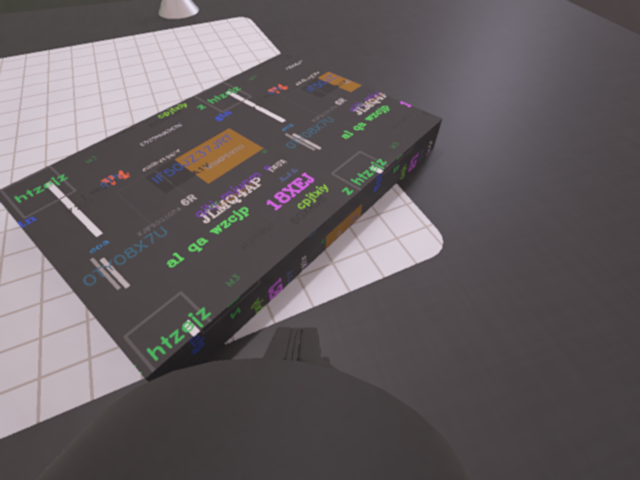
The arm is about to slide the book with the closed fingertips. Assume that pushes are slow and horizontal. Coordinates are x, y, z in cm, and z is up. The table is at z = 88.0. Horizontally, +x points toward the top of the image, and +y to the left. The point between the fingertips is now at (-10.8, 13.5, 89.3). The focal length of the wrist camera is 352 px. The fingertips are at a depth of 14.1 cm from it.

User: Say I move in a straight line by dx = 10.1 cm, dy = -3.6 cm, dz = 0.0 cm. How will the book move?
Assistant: It slides, and turns counterclockwise by about 10° (seen from above).

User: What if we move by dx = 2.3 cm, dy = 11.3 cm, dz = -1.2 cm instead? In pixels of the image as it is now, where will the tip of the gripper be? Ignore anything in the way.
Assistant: (59, 309)

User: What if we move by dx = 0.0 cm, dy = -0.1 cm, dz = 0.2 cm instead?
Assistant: (299, 344)
